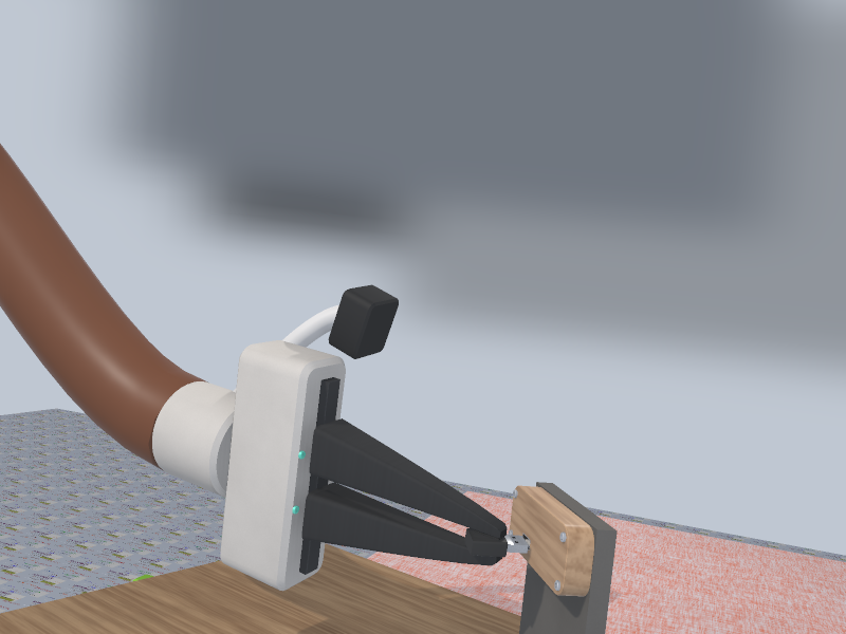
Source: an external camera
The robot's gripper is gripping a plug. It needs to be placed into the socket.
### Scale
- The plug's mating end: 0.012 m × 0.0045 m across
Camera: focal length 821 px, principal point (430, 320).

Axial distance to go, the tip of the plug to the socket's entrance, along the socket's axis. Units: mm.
2 mm
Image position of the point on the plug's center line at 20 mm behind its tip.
(488, 542)
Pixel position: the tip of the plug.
(524, 544)
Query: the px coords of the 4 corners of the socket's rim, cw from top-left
(523, 533), (530, 540), (529, 550), (522, 542)
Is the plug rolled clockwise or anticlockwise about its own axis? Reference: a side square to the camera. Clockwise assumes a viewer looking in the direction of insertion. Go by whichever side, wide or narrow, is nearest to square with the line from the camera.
Clockwise
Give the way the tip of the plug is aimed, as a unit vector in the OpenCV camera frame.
[0.98, 0.10, 0.19]
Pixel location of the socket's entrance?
(526, 541)
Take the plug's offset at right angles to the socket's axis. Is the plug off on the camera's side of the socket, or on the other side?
the camera's side
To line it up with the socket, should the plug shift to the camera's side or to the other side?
the other side
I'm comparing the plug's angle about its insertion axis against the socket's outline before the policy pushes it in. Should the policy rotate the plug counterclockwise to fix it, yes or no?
Yes.
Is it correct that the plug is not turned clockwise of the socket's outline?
No
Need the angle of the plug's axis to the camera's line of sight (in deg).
72 deg
